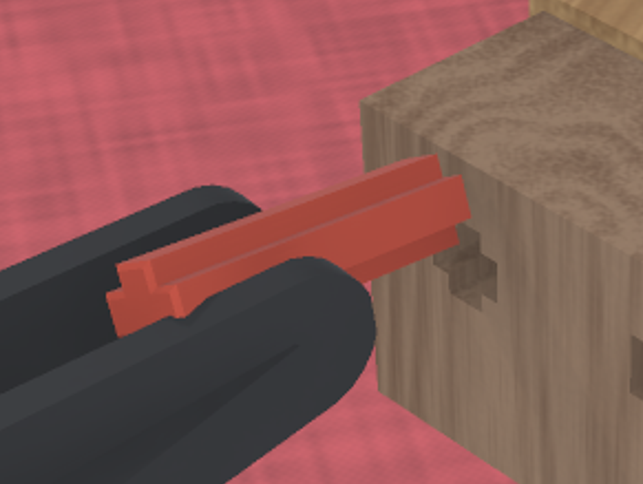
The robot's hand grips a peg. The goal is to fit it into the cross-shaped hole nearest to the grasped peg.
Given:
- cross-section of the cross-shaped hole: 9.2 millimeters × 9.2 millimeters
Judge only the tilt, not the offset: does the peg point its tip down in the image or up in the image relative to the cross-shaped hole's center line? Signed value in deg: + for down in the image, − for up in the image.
4

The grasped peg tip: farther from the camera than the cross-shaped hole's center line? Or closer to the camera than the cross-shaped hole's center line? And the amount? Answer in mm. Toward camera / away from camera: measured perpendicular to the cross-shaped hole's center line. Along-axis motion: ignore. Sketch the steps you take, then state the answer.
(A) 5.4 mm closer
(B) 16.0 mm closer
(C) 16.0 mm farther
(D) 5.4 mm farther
Tip at (435, 200), cross-shaped hole at (464, 263)
Gap along the axis ≈ 3.1 mm
Pushed straight in, it lands at (459, 187)
Its miss has a component of 31.6 px closer to the camera
Scale that way ≈ 5.83 px/mm
Offset = 31.6 / 5.83 = 5.4 mm
So: A

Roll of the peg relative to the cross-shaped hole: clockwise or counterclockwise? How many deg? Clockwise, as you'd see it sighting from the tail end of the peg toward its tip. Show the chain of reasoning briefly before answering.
Across its tip, its midline runs from (425, 160) to (445, 239)
Matched to the cross-shaped hole, that would run from (440, 162) to (430, 236)
So it's rolled about 27° counterclockwise
So: Counterclockwise, 27 deg

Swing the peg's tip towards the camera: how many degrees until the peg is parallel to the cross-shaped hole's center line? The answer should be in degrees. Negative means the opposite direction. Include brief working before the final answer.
If it were straight, the peg would be seen about 57° from end-on
It's seen about 41° from end-on
Its tail end leans 57 - 41 = 16° closer to the camera, so its tip points farther from the camera
So: 16

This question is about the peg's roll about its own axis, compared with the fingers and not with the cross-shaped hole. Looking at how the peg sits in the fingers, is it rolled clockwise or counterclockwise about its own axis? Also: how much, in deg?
Counterclockwise, 29 deg

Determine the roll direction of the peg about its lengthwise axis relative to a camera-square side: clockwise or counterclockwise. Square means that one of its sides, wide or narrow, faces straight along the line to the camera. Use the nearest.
Clockwise

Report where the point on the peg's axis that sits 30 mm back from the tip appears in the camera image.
(217, 285)

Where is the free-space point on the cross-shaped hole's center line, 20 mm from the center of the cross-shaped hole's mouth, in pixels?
(305, 350)

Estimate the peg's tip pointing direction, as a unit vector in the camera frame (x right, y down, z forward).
[0.57, -0.38, 0.73]

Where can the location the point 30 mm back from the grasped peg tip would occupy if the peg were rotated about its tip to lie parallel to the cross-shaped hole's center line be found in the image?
(180, 334)
